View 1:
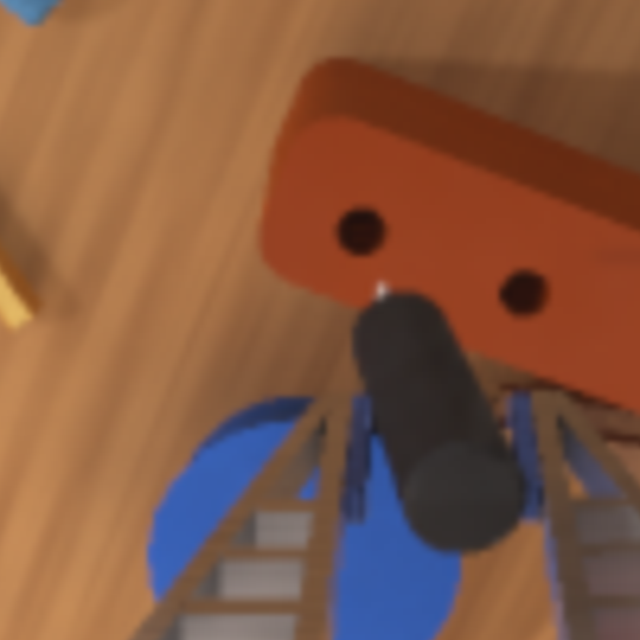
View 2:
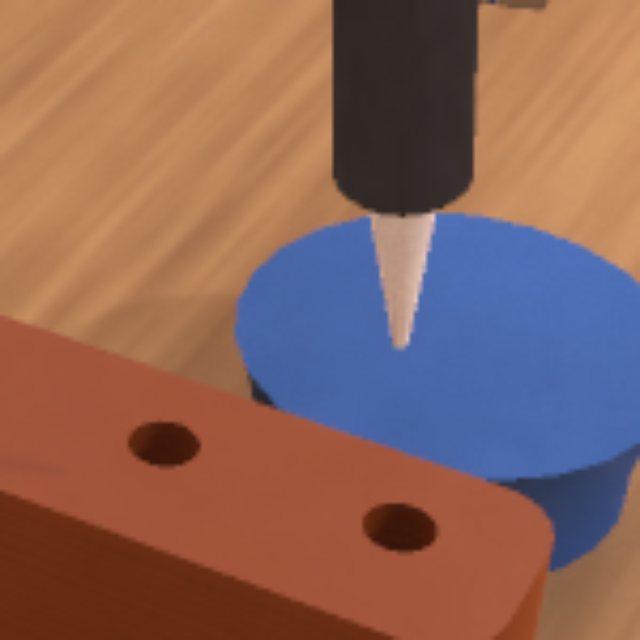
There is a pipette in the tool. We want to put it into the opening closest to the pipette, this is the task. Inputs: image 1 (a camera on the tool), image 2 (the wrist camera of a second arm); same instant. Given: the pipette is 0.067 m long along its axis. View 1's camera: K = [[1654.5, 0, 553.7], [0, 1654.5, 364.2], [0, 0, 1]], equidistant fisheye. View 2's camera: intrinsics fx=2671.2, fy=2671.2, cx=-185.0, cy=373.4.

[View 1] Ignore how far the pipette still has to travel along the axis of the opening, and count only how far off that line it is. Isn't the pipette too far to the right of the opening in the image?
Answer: Yes
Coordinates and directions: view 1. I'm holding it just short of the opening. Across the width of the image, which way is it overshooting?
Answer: To the right.
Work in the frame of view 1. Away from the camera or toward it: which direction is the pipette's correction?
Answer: Toward the camera.
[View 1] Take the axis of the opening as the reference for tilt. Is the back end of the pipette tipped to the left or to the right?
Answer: right
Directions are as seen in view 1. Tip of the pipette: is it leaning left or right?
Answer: Left.
